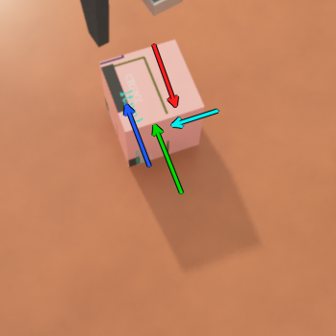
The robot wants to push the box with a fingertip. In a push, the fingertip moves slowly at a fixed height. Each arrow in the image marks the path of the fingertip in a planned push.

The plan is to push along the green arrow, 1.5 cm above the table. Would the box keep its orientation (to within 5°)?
Yes
